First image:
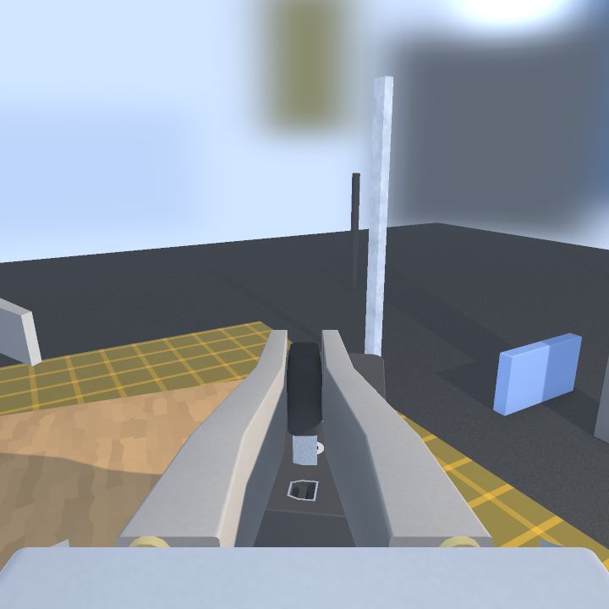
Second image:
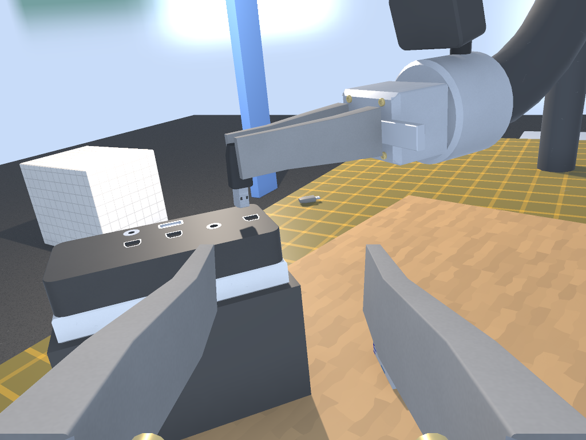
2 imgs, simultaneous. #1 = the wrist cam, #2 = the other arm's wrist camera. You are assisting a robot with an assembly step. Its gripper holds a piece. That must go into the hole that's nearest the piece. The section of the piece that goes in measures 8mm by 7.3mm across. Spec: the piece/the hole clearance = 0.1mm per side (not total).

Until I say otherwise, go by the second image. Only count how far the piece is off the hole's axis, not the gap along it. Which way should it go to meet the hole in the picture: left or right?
Right
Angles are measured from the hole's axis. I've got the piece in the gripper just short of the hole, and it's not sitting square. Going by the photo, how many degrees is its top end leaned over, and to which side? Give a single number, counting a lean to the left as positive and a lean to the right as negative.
-3°
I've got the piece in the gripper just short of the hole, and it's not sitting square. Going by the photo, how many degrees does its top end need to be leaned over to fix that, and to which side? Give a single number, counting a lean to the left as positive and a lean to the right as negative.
3°
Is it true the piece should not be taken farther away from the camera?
No
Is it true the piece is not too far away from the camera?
Yes
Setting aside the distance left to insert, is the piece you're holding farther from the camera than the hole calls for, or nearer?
Nearer
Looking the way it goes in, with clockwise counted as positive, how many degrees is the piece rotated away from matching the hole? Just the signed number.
-8
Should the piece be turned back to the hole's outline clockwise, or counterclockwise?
clockwise
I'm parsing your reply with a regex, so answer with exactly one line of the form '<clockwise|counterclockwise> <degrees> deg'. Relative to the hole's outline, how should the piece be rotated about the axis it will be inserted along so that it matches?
clockwise 8 deg
